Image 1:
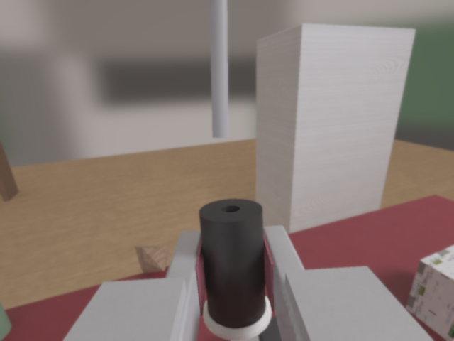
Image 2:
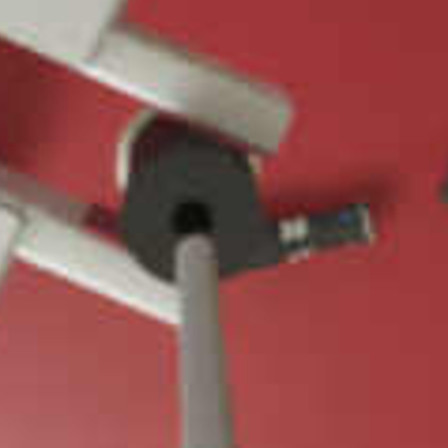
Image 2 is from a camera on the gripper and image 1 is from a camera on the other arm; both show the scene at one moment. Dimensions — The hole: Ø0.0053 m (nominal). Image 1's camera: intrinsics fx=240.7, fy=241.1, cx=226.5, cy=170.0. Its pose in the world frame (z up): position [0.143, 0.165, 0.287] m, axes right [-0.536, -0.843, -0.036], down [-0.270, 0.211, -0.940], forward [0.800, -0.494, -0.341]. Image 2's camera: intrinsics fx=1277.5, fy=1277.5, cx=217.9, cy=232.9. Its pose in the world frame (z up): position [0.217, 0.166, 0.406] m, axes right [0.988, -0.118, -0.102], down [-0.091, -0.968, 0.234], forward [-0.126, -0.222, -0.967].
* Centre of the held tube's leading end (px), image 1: [220, 137]
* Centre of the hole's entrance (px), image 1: [230, 208]
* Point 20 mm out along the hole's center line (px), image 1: [226, 137]
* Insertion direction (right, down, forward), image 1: [0.06, 0.98, 0.20]
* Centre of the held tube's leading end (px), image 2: [195, 253]
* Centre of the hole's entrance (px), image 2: [192, 220]
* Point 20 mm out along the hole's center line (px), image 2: [195, 268]
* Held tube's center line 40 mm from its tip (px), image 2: [208, 429]
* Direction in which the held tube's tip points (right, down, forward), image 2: [-0.04, -0.33, 0.94]
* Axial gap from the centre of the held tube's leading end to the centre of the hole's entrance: 20 mm
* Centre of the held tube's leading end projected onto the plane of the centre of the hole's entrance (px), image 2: [192, 206]
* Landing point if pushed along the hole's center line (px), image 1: [225, 210]
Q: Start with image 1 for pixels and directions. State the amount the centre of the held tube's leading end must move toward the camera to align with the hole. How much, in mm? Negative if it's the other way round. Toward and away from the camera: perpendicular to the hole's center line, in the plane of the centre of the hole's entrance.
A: -1
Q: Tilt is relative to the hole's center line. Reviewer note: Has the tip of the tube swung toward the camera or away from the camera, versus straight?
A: The tip has swung 2° toward the camera.
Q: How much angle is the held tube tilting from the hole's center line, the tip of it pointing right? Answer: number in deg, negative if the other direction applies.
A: -3
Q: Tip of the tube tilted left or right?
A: Left
